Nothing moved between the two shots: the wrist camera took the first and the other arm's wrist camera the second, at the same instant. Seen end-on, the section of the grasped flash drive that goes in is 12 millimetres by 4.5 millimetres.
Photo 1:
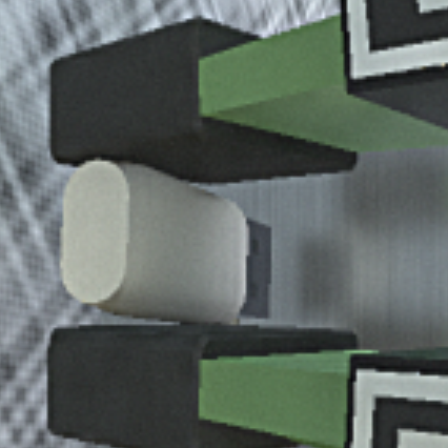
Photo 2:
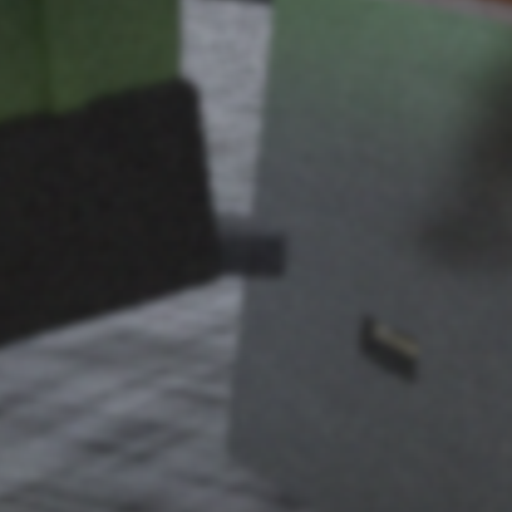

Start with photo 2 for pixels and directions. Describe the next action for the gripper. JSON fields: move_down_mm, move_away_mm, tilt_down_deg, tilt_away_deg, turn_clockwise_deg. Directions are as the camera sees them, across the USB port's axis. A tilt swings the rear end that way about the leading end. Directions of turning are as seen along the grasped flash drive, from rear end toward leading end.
{"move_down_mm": 11.4, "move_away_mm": -6.8, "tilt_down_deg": 1, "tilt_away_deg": -4, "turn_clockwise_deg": 0}
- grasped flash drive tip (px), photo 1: [255, 273]
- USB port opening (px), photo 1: [225, 340]
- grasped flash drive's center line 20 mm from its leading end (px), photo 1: [186, 254]
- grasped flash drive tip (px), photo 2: [266, 244]
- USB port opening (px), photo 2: [388, 348]
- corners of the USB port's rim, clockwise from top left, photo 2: [362, 312], [420, 341], [415, 386], [357, 355]
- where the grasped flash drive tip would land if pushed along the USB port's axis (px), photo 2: [354, 243]
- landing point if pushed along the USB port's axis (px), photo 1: [285, 275]

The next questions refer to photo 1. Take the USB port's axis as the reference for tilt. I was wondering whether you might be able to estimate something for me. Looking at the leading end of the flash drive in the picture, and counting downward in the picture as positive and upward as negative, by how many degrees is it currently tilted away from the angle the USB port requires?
+4°

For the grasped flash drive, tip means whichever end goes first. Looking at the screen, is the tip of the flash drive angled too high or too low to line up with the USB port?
Too low
